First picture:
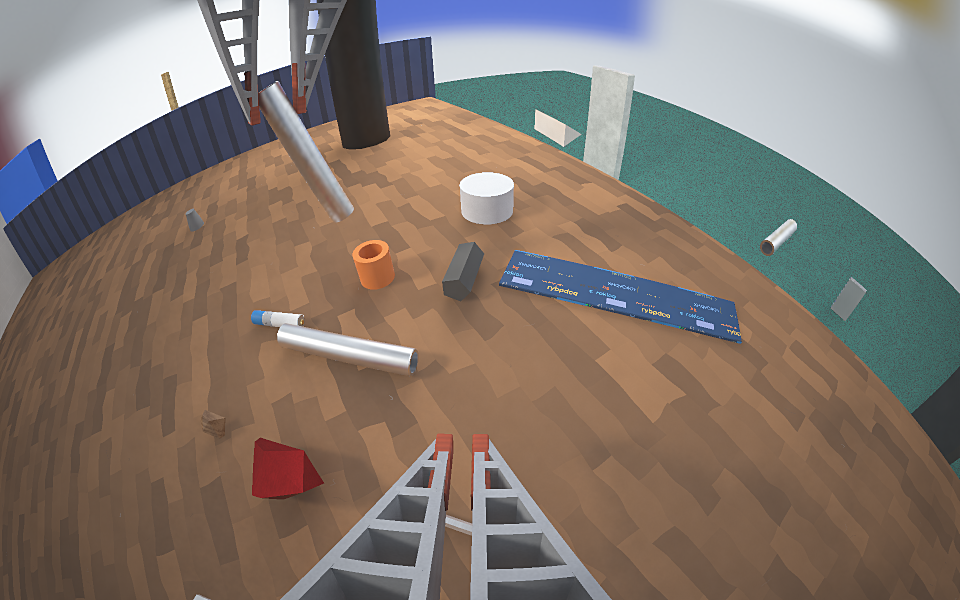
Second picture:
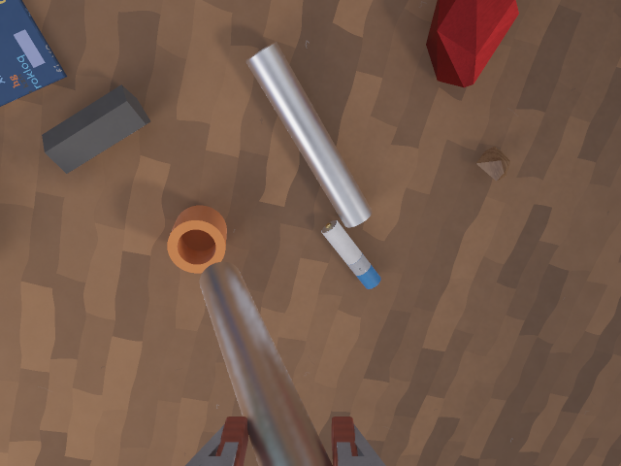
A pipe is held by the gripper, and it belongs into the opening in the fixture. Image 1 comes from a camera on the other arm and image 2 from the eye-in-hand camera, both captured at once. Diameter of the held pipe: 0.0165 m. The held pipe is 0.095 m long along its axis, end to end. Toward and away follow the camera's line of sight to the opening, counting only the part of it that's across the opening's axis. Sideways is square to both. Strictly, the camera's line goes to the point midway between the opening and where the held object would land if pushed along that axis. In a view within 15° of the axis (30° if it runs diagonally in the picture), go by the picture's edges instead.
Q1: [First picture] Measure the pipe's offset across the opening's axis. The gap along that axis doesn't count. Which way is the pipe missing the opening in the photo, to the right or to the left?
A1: It's missing it to the left.
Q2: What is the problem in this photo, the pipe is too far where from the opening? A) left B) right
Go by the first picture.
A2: A
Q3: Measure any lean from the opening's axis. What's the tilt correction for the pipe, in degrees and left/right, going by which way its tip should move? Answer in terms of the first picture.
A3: 15.9° left
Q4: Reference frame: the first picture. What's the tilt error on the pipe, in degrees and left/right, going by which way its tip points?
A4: 15.9° right
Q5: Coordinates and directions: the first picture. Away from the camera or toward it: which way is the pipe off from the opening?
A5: toward
